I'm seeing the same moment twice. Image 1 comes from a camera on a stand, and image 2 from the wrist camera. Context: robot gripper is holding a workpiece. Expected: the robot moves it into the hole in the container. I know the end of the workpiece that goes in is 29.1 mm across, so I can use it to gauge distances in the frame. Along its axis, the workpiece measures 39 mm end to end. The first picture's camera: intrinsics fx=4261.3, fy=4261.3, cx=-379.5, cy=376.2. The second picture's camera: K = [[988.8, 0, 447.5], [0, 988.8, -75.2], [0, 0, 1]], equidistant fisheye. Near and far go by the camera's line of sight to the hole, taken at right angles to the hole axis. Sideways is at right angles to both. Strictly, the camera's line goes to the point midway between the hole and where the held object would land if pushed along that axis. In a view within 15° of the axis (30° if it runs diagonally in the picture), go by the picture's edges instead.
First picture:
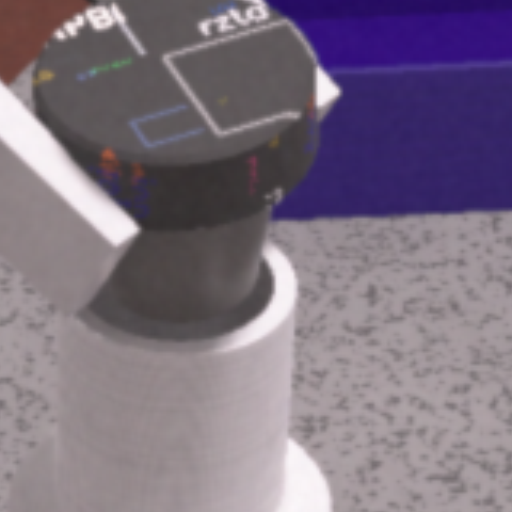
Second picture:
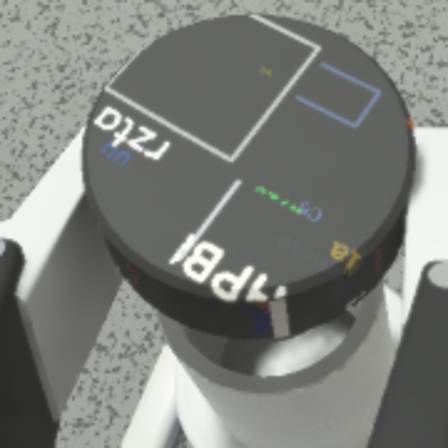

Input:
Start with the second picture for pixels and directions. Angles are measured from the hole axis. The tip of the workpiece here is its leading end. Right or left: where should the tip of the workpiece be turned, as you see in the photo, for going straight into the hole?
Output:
right

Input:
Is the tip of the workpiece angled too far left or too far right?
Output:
Too far left

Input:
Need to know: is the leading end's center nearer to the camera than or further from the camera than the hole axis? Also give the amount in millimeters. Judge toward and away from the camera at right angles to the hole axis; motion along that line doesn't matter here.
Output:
Further, 1 mm

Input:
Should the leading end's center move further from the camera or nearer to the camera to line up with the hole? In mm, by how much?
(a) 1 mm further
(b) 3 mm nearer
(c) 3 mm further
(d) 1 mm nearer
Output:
d
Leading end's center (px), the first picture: (181,273)
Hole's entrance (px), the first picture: (176,281)
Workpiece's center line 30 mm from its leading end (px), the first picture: (175,116)
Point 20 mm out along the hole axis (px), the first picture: (180,172)
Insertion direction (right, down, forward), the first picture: [0.05, 0.79, 0.62]
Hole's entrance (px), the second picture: (266,286)
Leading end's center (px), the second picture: (265,274)
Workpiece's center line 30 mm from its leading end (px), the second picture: (251,176)
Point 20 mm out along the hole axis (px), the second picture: (244,226)
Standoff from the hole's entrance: 2 mm
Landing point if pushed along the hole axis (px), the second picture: (268,280)
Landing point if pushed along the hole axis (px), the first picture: (181,284)
